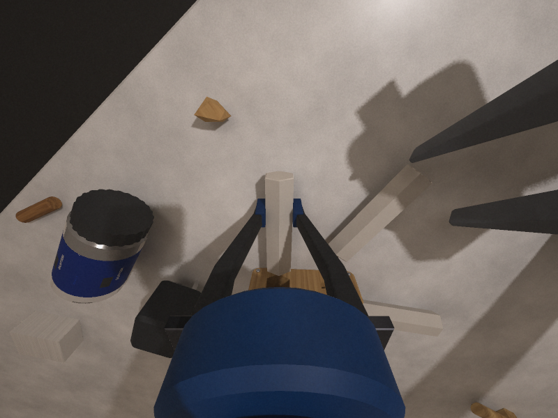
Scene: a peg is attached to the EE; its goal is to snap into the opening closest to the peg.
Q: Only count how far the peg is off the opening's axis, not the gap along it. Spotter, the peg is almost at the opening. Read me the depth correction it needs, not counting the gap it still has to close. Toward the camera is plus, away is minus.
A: +7.9 mm
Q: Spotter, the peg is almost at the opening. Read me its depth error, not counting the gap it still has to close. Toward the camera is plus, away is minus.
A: -7.9 mm
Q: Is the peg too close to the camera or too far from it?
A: Too far
